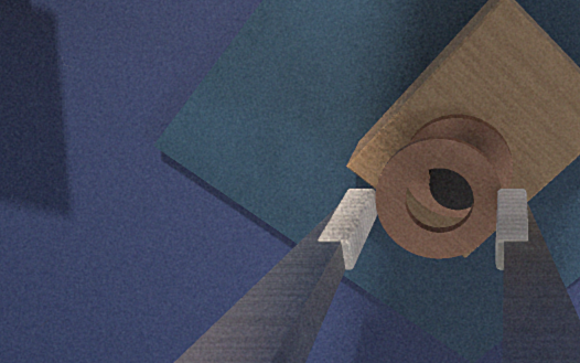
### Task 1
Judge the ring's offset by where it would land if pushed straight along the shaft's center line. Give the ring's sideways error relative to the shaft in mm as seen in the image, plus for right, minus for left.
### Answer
-4.8 mm
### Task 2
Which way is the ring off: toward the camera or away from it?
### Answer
Toward the camera, 1.3 mm.
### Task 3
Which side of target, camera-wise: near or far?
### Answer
Near.
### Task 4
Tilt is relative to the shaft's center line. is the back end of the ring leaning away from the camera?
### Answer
no
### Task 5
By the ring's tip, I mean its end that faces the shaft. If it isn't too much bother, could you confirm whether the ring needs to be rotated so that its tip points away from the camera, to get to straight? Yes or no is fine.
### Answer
No
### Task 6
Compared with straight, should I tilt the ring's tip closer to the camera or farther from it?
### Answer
Closer to the camera.
